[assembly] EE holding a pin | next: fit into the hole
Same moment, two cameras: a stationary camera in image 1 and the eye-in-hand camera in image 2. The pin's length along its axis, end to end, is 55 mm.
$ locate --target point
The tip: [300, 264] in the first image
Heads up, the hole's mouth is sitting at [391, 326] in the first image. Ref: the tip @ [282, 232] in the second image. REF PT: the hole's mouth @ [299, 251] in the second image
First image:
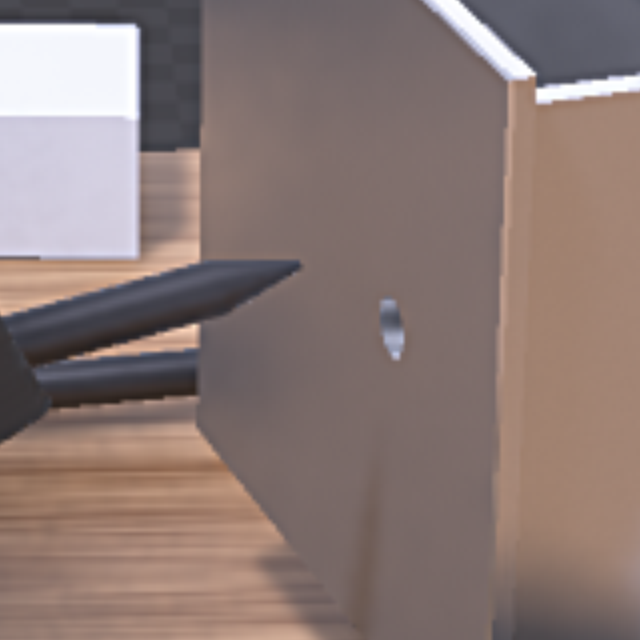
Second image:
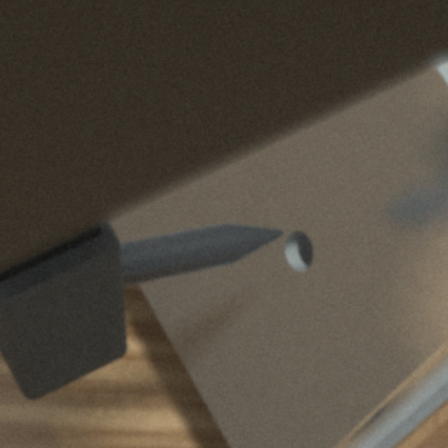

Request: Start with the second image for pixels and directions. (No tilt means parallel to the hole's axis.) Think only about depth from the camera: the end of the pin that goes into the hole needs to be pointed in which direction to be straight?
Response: Away from the camera

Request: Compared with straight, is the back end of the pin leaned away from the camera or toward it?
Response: Away from the camera

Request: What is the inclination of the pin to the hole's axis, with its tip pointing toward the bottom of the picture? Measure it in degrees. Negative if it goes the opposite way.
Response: -1

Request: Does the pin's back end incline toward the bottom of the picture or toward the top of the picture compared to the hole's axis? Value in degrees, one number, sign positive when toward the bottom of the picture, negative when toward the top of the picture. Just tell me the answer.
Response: 1

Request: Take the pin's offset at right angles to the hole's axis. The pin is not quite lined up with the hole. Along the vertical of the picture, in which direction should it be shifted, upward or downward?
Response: Downward

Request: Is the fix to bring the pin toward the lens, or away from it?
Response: Away from the lens, 8.2 mm.

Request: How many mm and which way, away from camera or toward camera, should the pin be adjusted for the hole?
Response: 8.2 mm away from the camera.
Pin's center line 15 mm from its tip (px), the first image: [142, 308]
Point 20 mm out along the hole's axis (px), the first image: [188, 356]
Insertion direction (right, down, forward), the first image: [0.91, -0.13, 0.39]
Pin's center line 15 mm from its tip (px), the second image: [179, 253]
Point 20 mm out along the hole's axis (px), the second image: [188, 273]
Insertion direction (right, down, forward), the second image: [0.79, -0.22, 0.57]
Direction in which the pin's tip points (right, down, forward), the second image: [0.90, -0.23, 0.38]
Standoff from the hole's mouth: 9.9 mm
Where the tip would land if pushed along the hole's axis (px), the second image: [336, 222]
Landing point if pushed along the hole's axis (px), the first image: [401, 250]

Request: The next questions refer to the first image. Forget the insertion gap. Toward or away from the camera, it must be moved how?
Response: Away from the camera

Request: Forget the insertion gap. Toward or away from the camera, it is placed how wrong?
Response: Too much toward the camera
